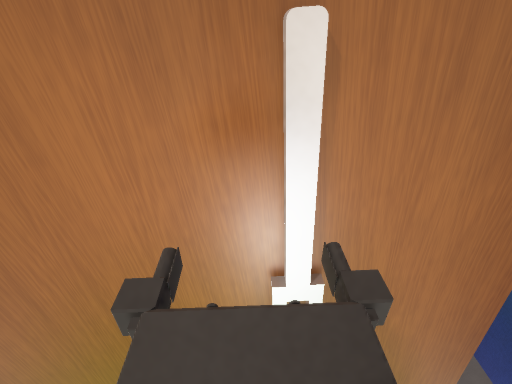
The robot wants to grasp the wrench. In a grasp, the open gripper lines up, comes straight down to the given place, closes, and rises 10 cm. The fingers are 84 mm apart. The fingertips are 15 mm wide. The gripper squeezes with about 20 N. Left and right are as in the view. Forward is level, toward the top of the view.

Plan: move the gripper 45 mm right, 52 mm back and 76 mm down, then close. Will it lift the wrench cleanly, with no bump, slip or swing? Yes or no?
Yes

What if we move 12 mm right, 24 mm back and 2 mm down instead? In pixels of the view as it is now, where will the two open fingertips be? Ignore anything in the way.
(206, 280) and (335, 275)

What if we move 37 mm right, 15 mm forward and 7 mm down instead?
(242, 227) and (384, 222)

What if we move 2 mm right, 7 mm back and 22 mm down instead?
(192, 240) and (316, 236)

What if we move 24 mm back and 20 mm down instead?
(191, 260) and (311, 256)
